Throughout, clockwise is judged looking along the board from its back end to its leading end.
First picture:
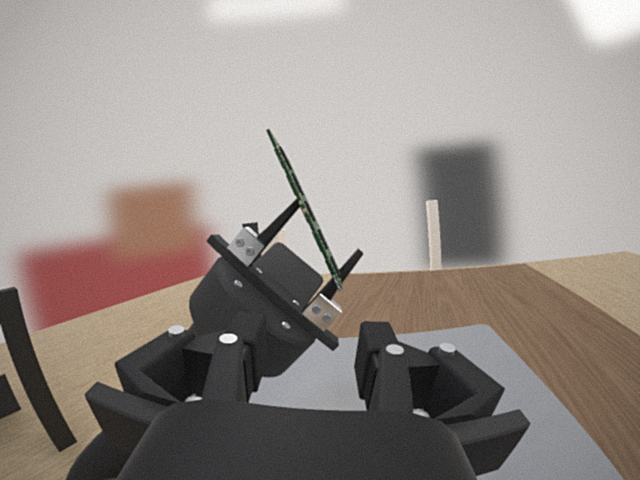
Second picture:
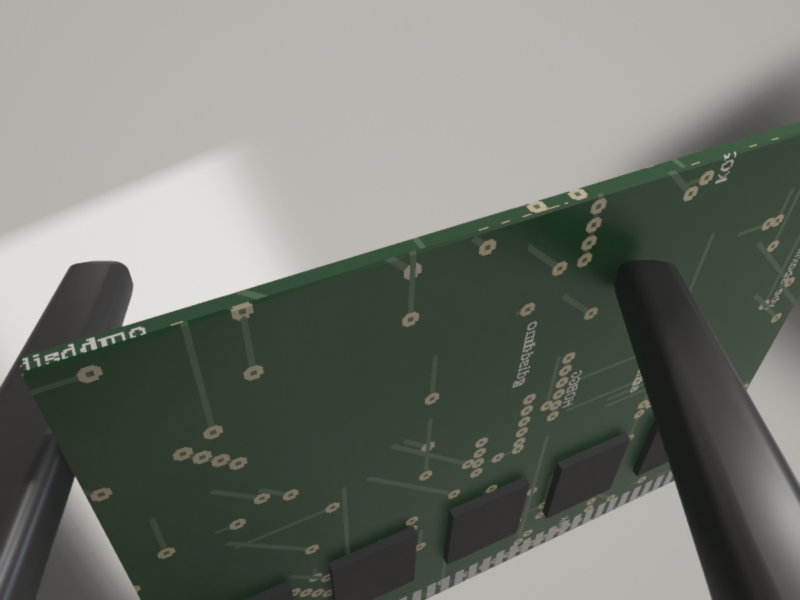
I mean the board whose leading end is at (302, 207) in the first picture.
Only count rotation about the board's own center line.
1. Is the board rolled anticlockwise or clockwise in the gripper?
anticlockwise
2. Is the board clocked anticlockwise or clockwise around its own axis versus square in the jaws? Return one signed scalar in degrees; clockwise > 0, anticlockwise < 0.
-25
